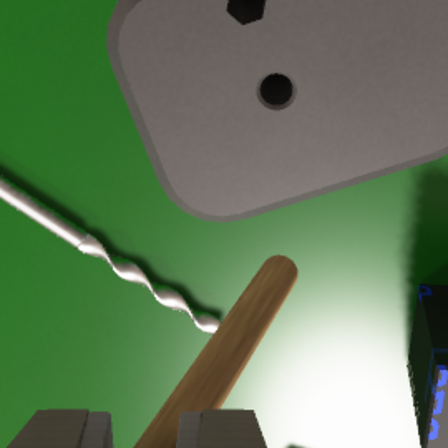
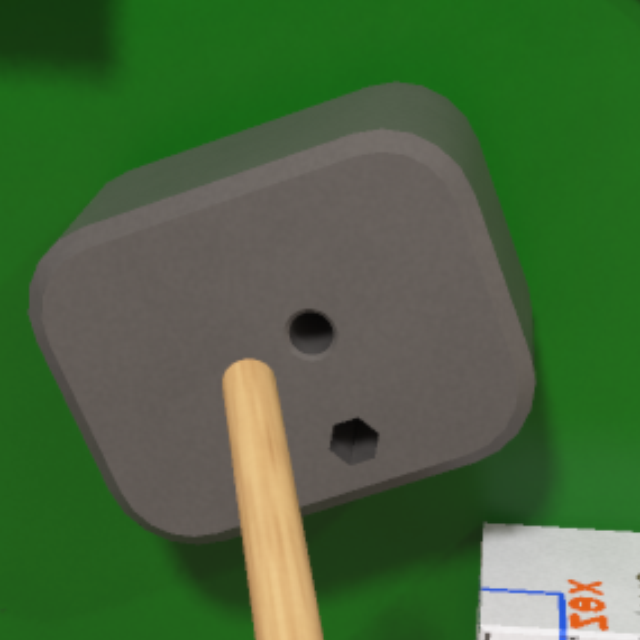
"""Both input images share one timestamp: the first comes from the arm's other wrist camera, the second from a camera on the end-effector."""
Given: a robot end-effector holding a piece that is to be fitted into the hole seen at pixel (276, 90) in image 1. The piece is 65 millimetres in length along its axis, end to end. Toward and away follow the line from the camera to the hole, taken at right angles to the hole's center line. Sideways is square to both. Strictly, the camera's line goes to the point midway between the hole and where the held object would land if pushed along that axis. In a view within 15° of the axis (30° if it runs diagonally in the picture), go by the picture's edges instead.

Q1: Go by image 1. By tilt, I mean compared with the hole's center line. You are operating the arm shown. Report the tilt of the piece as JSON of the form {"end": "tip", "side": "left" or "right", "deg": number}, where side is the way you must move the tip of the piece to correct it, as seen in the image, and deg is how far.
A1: {"end": "tip", "side": "left", "deg": 11}

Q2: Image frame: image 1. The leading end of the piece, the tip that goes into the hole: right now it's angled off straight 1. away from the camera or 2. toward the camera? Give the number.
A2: 1

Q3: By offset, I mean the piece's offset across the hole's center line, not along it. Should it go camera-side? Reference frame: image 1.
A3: Yes.

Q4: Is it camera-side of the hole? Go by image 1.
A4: No.

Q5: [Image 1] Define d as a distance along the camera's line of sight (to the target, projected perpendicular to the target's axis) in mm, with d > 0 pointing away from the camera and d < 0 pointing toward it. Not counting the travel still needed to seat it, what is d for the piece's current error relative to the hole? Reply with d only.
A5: 10

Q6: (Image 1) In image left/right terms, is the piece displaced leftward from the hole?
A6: No
